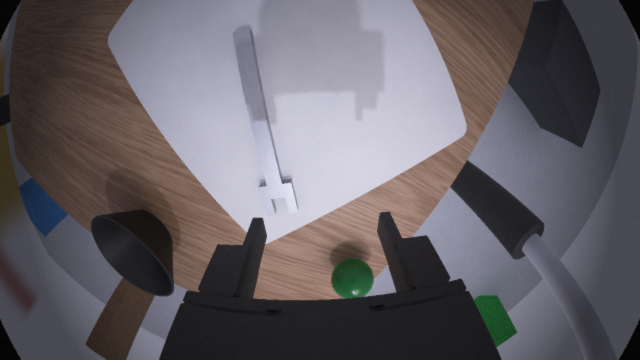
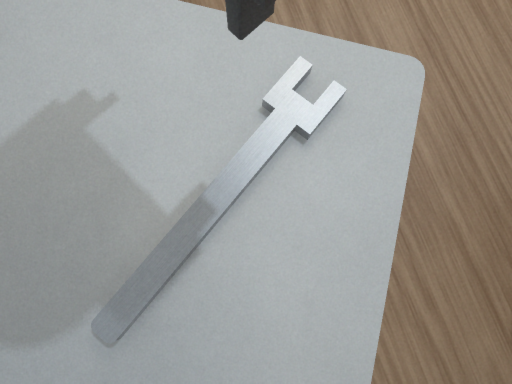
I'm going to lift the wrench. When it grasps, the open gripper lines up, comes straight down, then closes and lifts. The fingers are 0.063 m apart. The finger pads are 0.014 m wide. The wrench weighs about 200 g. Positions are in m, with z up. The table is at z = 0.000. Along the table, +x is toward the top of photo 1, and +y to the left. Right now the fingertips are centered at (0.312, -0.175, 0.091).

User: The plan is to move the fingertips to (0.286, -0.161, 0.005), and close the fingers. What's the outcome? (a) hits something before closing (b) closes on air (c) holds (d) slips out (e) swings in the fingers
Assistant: a

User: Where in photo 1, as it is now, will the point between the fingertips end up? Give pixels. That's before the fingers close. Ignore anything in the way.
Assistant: (304, 188)

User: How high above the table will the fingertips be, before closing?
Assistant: 0.005 m

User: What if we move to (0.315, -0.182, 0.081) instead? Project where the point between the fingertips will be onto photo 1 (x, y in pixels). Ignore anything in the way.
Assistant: (333, 209)

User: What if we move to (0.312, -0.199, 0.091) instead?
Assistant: (365, 223)

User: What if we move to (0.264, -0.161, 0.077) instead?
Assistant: (302, 261)

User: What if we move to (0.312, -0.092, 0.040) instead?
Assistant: (216, 182)

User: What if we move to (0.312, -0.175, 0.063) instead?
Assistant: (320, 197)

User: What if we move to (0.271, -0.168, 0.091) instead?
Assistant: (311, 270)

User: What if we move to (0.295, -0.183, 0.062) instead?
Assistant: (331, 216)

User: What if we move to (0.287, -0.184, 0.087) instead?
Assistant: (336, 249)
